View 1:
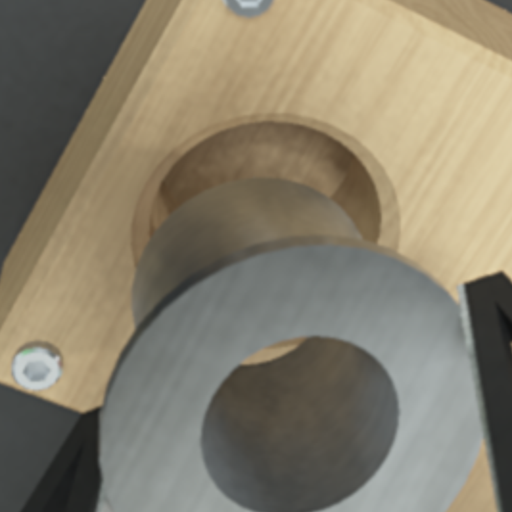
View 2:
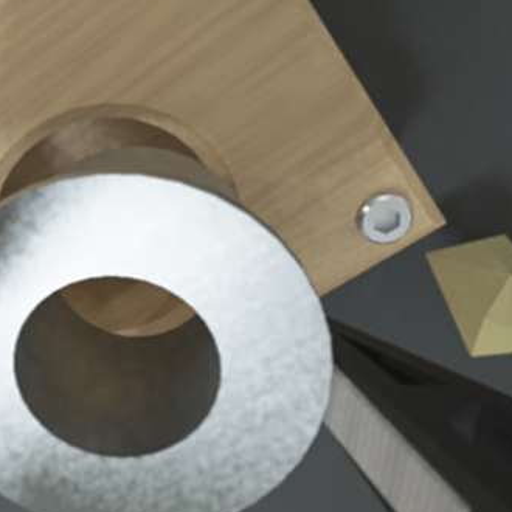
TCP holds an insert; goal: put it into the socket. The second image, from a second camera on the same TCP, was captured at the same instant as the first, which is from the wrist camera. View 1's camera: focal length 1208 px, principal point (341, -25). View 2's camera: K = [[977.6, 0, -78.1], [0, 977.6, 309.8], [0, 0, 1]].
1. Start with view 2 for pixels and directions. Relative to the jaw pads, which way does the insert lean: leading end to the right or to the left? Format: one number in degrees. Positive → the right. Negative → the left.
15
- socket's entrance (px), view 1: (267, 235)
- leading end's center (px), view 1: (252, 289)
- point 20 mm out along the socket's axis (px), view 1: (280, 340)
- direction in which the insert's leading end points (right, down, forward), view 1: [-0.24, -0.24, 0.94]
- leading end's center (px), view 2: (133, 262)
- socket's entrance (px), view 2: (106, 234)
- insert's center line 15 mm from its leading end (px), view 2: (123, 319)
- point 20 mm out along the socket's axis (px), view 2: (117, 297)
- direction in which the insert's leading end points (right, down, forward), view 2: [0.26, -0.41, 0.87]
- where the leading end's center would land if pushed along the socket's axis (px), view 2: (127, 235)
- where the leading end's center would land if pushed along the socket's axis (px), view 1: (248, 243)
